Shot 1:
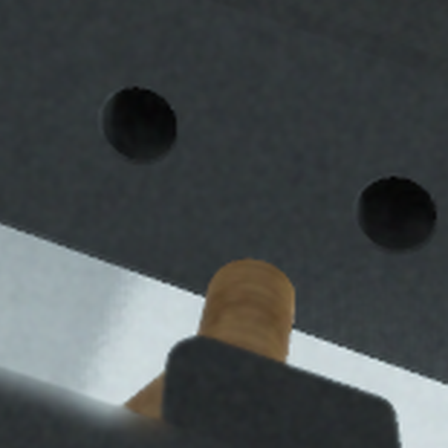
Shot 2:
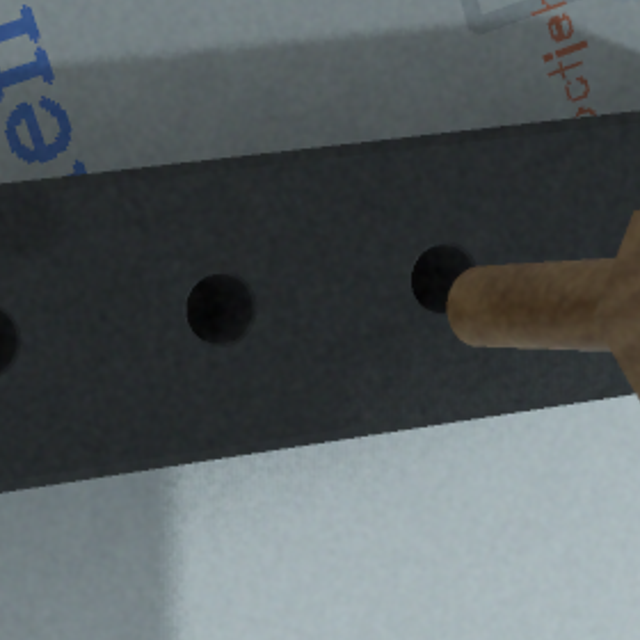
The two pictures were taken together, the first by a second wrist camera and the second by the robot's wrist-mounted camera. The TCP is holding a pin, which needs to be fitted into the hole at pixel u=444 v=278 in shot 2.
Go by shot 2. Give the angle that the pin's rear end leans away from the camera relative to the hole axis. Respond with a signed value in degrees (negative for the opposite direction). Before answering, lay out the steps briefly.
Tip at (473, 306)
10 mm back along its center line: (559, 305)
If it were straight, that would be at (546, 305)
The difference has a component of 13.2 px further from the camera
At about 11.19 px/mm, that's 13.2 / 11.19 = 1.2 mm
Its rear end leans asin(1.2 / 10) = 7° that way, so its tip points nearer to the camera
Answer: 7
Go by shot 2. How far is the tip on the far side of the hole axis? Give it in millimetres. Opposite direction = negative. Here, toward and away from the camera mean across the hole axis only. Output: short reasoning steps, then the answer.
Shot 2: tip at (473, 306), hole at (444, 278)
Shot 1: tip at (252, 292), hole at (395, 215)
Let g be the gap along the axis, d the offset away from shot 2's camera, and s the offset downward in shot 2
s ≈ 2.8 mm
In shot 2 it looks 2.4 mm out along the axis: 0.52 g + 0.85 d - 0.02 s = 2.4
In shot 1 it looks -9.4 mm across the axis (right is positive): 0.99 d - 0.16 s = -9.4
Solving: g = 19.5 mm, d = -9.0 mm
Answer: -9.0
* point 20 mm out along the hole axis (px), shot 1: (366, 316)
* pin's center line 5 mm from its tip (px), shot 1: (246, 324)
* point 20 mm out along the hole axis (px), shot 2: (570, 272)
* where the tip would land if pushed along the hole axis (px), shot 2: (365, 307)
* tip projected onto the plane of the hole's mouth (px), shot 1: (294, 199)
